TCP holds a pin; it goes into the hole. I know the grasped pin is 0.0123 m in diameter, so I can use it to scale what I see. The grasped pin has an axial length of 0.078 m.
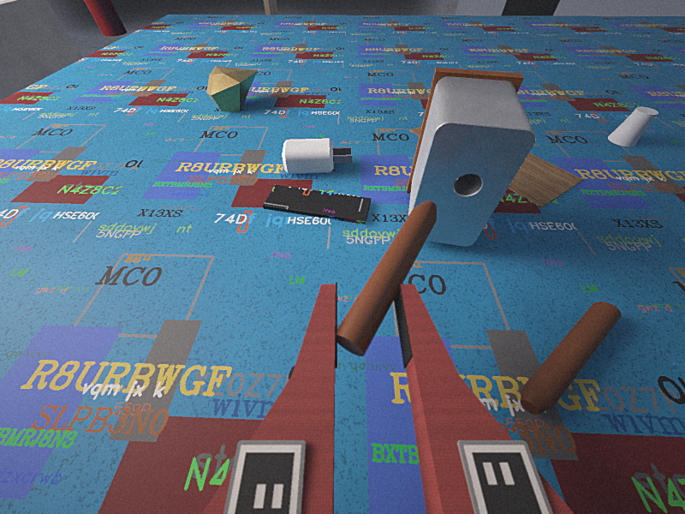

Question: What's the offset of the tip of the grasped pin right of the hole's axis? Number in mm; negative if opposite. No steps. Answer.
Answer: -18.3

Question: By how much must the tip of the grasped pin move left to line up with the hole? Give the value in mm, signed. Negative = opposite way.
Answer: -18.3

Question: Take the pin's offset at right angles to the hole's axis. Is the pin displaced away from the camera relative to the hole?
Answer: No

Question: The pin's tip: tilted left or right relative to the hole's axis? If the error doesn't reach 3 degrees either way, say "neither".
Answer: right

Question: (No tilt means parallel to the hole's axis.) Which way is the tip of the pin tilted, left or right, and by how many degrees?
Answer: Right, 18 degrees
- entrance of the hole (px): [467, 185]
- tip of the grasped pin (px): [429, 207]
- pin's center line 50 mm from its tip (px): [384, 283]
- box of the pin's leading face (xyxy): [421, 200, 436, 213]
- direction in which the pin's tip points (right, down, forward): [0.52, -0.70, 0.49]
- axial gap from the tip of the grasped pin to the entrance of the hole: 22.2 mm
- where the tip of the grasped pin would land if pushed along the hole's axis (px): [430, 180]
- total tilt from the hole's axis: 18 degrees
